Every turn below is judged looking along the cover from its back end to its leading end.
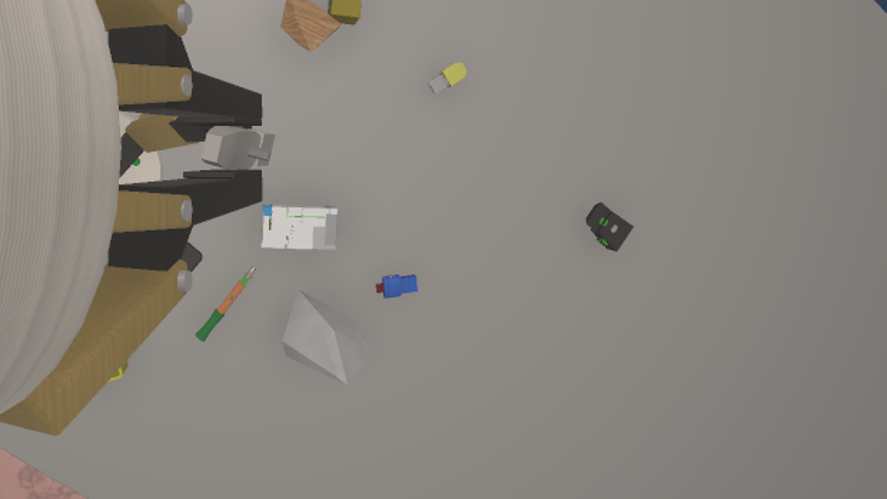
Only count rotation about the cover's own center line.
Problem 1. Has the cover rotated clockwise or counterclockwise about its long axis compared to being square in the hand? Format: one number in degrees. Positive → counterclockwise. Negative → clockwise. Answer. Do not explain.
-14
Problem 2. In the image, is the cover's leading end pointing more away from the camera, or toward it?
Away
